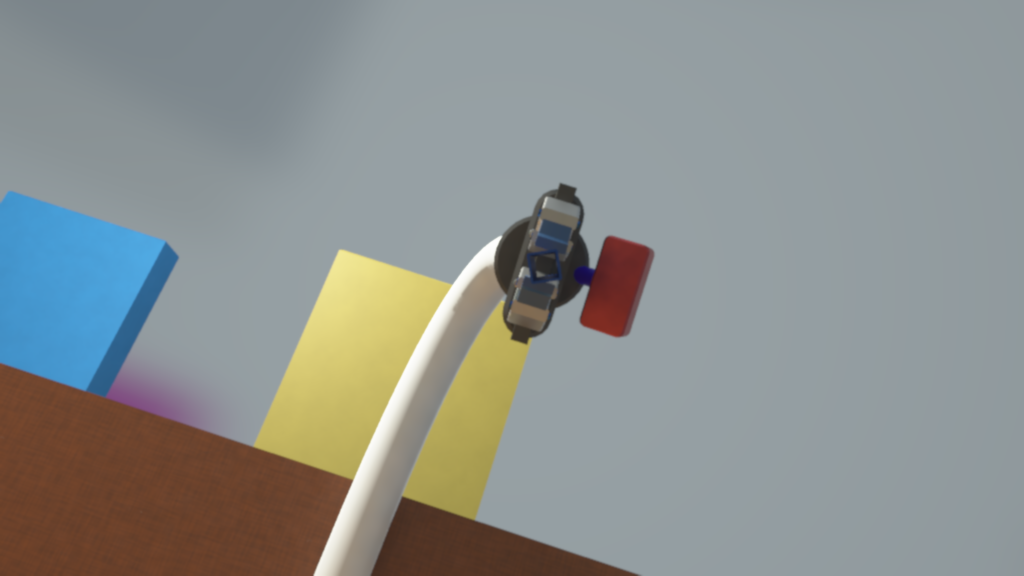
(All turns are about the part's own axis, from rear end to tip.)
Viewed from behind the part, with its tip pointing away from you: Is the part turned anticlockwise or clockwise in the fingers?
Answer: clockwise
